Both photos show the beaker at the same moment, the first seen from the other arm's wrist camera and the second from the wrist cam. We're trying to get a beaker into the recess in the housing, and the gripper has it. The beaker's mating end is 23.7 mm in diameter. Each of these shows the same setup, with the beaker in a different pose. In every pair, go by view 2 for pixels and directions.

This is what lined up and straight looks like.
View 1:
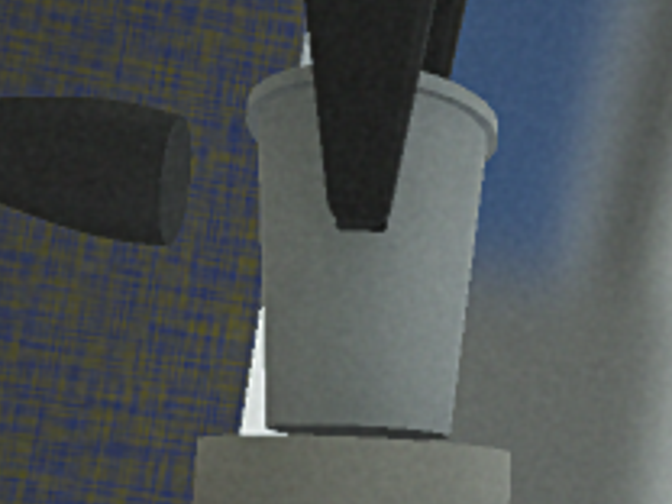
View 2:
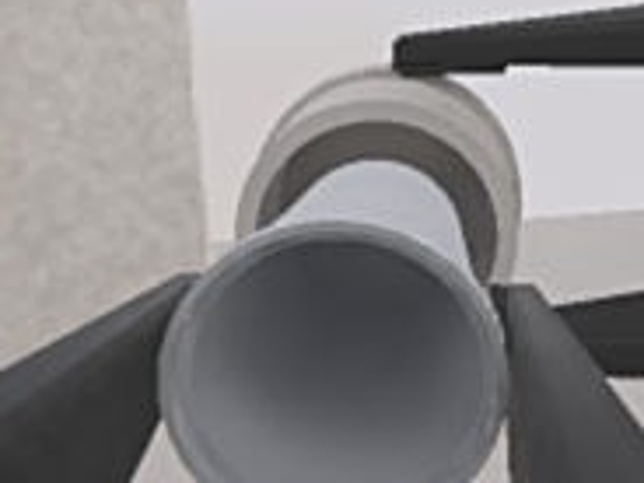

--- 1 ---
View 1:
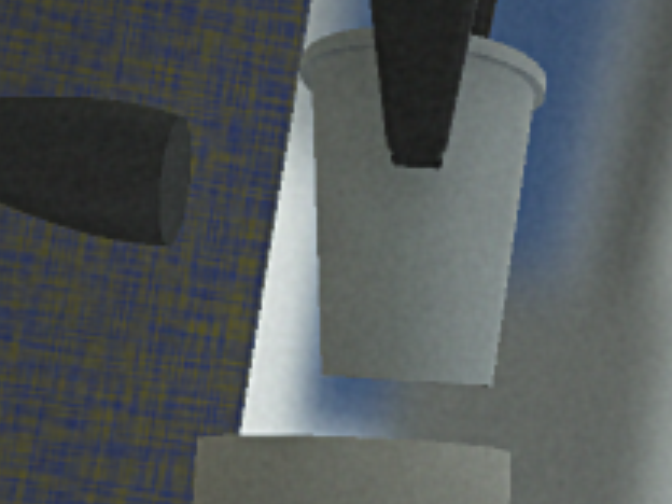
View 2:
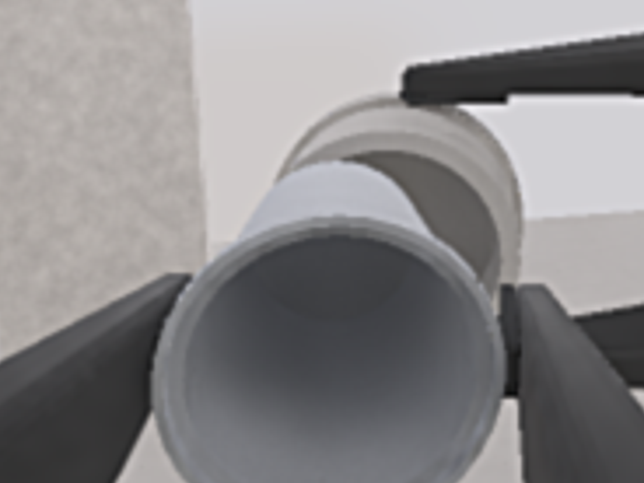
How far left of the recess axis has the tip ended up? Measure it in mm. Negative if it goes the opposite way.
+8.0
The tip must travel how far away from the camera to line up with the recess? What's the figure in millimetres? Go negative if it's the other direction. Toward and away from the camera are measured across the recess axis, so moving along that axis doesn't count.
+3.8
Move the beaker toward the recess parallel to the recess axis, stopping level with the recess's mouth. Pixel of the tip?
[344, 221]

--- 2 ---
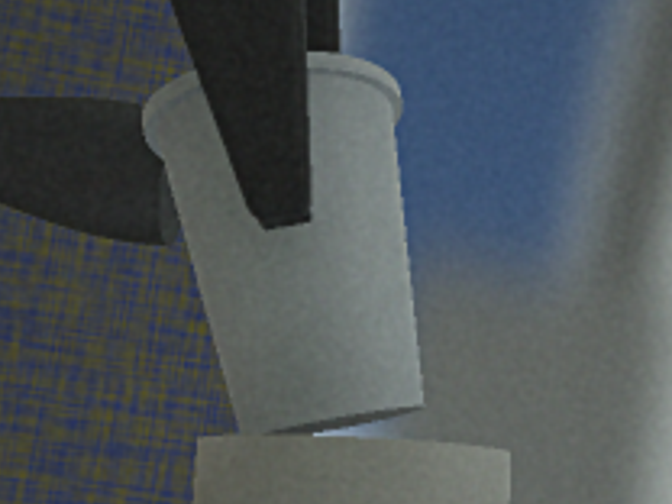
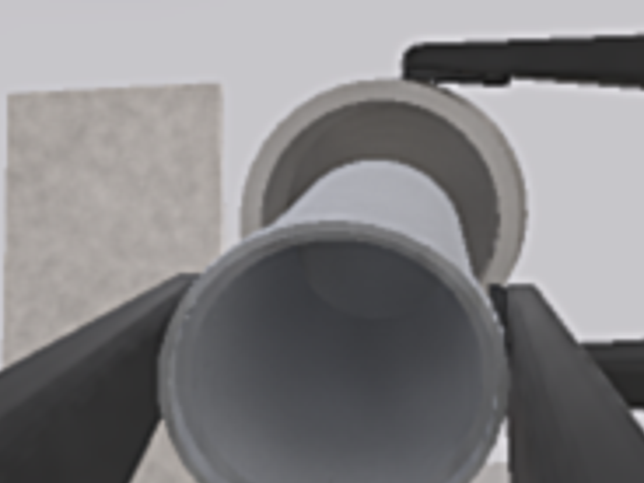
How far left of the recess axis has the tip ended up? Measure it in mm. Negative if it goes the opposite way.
+0.1
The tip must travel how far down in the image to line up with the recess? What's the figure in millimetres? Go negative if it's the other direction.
-3.1
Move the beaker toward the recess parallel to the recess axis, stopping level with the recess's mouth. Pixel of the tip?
[379, 240]

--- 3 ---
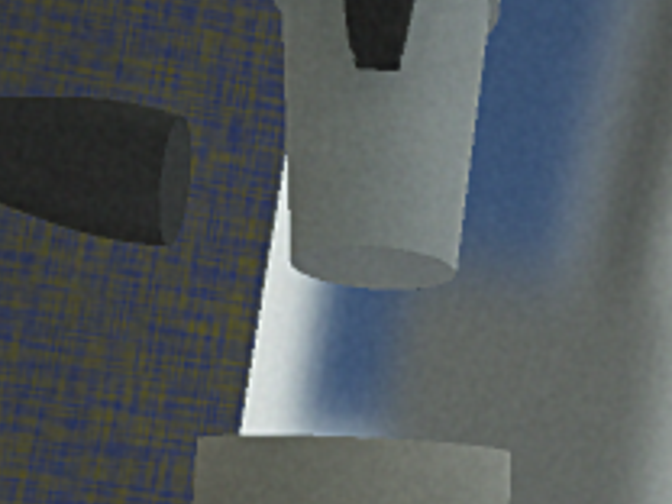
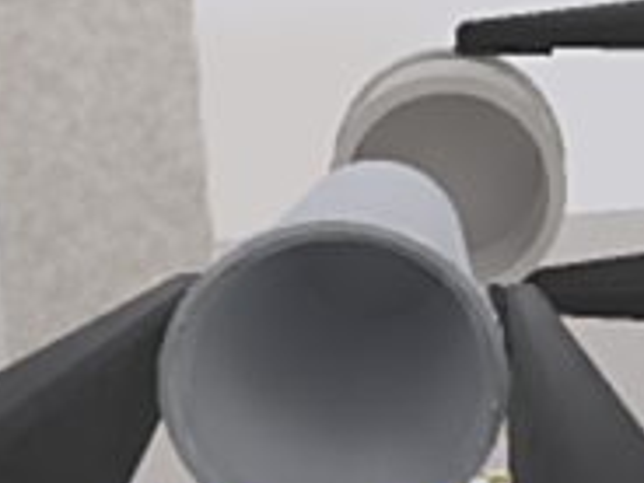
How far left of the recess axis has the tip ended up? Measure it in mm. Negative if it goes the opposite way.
+9.4
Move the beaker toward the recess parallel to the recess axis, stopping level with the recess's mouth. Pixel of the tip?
[391, 190]
